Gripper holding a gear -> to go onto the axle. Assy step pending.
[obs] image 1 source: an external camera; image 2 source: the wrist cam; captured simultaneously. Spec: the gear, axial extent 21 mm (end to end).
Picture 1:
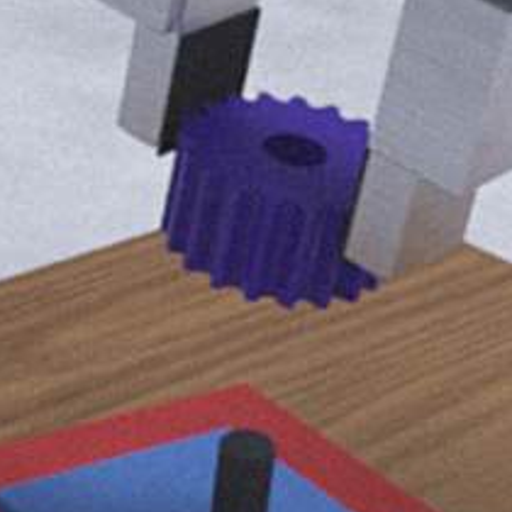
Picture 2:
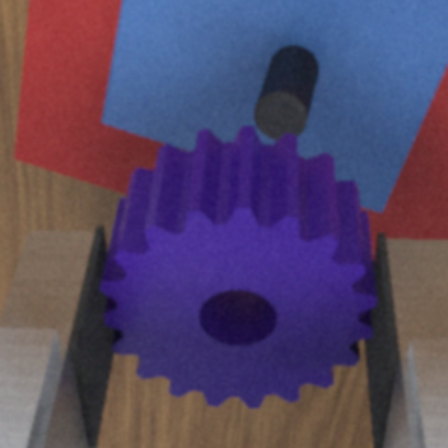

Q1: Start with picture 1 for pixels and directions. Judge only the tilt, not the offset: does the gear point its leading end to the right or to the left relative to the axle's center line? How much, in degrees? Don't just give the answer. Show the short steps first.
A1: Leading end at (273, 245)
20 mm back along its center line: (294, 155)
If it were straight, that would be at (285, 148)
The difference has a component of 9.2 px to the right
At about 5.32 px/mm, that's 9.2 / 5.32 = 1.7 mm
Its rear end leans asin(1.7 / 20) = 5° that way, so its leading end points to the left
Answer: 5 degrees left
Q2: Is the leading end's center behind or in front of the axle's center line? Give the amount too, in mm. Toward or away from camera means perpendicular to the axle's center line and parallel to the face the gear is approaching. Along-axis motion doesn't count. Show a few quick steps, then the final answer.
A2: Picture 1: leading end at (273, 245), axle at (248, 439)
Picture 2: leading end at (242, 233), axle at (279, 119)
Let g be the gap along the axis, d the offset away from picture 1's camera, and s the offset to the right in picture 1
s ≈ -0.1 mm
In picture 1 it looks 37.5 mm out along the axis: 0.88 g + 0.47 d = 37.5
In picture 2 it looks 20.6 mm out along the axis: 0.5 g - 0.6 d - 0.63 s = 20.6
Solving: g = 42.1 mm, d = 0.9 mm
Answer: 0.9 mm behind
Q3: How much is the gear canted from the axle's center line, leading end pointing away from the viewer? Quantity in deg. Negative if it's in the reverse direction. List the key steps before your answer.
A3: Leading end at (273, 245)
20 mm back along its center line: (294, 155)
If it were straight, that would be at (285, 148)
The difference has a component of 4.7 px toward the viewer
At about 1.96 px/mm, that's 4.7 / 1.96 = 2.4 mm
Its rear end leans asin(2.4 / 20) = 7° that way, so its leading end points away from the viewer
Answer: 7
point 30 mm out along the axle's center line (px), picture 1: (266, 303)
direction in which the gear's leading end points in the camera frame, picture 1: [-0.18, 0.83, 0.53]
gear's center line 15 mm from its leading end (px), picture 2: (239, 292)
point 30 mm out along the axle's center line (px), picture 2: (256, 199)
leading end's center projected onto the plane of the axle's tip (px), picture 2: (277, 116)
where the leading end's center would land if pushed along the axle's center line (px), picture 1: (248, 437)
